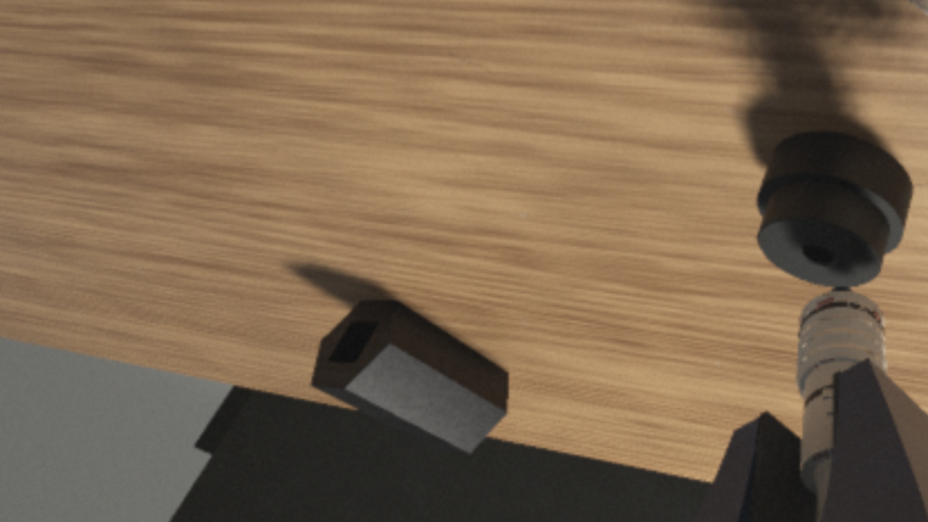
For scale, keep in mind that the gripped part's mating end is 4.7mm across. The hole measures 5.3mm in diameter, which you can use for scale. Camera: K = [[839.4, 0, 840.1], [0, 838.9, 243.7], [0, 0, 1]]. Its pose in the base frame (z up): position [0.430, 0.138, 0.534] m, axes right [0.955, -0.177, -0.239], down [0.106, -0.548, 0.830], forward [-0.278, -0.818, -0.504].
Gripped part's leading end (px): [841, 297]
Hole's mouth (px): [818, 255]
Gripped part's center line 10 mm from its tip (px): [841, 342]
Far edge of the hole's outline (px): [816, 263]
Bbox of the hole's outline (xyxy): [801, 246, 834, 265]
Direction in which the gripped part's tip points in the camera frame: [0.00, -0.61, 0.80]
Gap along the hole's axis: 3.5 mm
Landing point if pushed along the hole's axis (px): [846, 278]
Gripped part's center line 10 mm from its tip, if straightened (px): [825, 355]
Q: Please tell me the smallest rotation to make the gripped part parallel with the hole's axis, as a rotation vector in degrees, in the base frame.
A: [19, -17, 0]
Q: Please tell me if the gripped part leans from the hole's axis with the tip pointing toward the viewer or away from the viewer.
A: Away
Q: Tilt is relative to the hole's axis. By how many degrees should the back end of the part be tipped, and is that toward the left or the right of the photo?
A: 10°, toward the left.
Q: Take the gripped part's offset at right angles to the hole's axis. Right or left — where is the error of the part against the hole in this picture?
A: Right
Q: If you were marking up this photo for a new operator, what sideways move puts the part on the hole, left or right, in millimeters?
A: Left, 5.2 mm
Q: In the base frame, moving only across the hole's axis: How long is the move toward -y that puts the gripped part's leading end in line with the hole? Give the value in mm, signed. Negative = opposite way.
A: -5.8
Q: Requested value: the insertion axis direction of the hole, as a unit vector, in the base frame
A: [0.00, 0.00, -1.00]
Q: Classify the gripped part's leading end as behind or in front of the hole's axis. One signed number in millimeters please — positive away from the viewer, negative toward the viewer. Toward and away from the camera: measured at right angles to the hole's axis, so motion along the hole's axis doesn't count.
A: 4.3
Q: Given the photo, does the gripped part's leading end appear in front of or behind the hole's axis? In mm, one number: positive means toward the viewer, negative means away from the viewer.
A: -4.3
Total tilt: 25°
